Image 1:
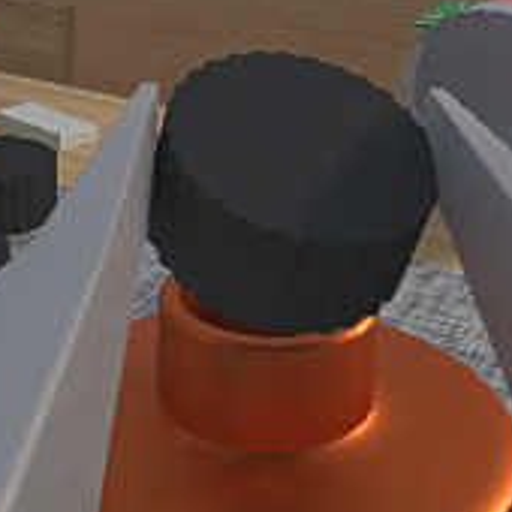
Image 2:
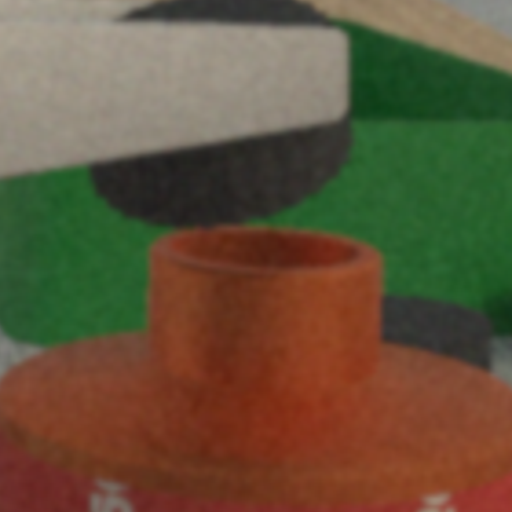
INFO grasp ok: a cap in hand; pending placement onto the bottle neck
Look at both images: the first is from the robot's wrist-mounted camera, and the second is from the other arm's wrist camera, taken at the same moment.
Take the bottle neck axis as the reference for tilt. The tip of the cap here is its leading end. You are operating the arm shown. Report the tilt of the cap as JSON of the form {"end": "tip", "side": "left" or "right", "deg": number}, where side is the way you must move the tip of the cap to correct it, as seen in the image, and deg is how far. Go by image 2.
{"end": "tip", "side": "left", "deg": 10.1}
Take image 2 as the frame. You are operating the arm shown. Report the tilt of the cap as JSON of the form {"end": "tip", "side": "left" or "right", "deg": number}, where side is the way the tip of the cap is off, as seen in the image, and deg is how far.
{"end": "tip", "side": "right", "deg": 10.1}
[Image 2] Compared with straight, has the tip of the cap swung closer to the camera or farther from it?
farther
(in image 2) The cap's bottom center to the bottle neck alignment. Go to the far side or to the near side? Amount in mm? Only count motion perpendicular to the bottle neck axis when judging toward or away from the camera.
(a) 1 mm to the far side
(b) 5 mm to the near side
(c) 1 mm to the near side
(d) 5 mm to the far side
d
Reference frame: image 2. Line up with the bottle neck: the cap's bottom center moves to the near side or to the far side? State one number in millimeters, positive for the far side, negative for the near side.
5
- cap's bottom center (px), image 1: (275, 226)
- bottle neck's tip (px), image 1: (268, 292)
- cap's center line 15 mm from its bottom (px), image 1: (304, 141)
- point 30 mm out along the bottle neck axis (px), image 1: (274, 86)
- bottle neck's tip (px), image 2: (265, 248)
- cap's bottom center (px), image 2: (220, 153)
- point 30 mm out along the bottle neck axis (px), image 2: (270, 25)
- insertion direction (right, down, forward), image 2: [-0.02, 1.00, -0.02]
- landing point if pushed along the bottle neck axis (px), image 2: (218, 254)
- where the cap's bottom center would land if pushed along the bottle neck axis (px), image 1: (272, 319)
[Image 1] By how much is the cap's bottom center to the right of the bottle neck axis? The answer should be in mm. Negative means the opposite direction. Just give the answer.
1
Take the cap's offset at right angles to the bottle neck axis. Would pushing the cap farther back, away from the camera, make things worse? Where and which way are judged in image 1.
No
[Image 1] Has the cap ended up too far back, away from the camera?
No
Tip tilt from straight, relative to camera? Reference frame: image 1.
21.4° away from the camera.
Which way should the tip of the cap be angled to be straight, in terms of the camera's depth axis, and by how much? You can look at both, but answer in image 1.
Toward the camera, 21.4°
